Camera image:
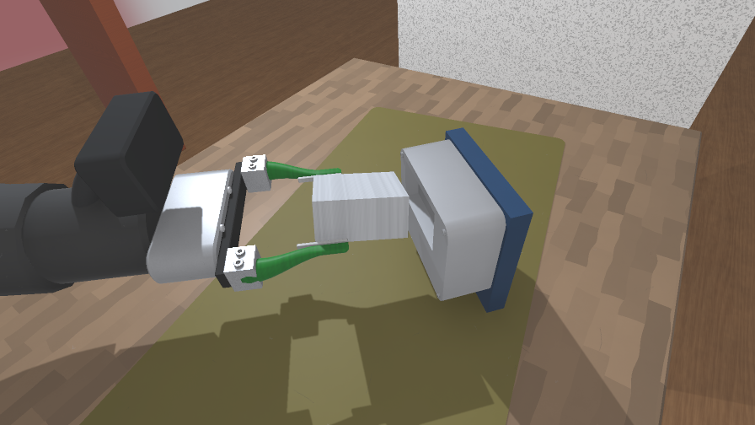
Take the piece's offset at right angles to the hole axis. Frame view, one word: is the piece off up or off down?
up

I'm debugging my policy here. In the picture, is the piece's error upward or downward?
Upward

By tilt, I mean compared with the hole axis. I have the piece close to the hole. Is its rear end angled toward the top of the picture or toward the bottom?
Top
